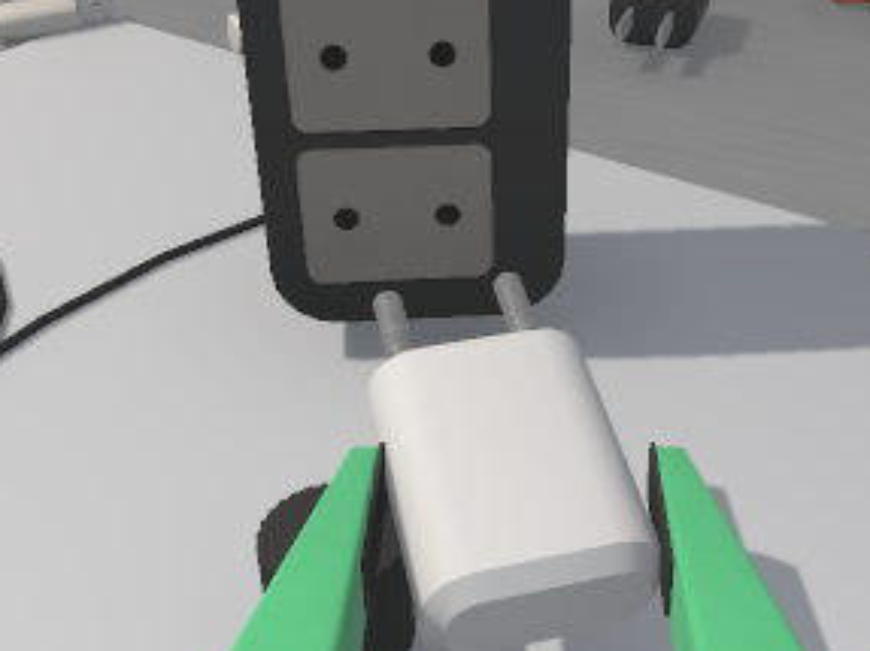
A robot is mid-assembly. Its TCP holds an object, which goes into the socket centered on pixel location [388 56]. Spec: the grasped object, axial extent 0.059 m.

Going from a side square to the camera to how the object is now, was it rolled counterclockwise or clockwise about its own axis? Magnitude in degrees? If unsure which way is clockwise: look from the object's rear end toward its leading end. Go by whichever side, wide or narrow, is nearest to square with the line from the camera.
Clockwise, 12°
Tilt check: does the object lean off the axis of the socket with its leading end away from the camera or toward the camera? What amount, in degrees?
Toward, 12°
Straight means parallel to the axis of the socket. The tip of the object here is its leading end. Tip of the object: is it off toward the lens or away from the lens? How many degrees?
Toward the lens, 12°
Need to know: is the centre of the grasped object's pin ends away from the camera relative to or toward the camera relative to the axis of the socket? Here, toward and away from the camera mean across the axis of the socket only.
Away
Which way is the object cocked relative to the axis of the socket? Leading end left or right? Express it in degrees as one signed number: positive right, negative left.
-10
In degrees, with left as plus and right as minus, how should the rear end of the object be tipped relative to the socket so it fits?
+10°
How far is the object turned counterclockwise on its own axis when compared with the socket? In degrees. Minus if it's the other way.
0
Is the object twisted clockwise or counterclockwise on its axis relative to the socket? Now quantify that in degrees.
0°
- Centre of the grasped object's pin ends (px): (446, 289)
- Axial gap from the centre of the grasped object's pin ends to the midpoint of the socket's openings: 42 mm
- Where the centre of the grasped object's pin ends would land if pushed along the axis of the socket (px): (437, 167)
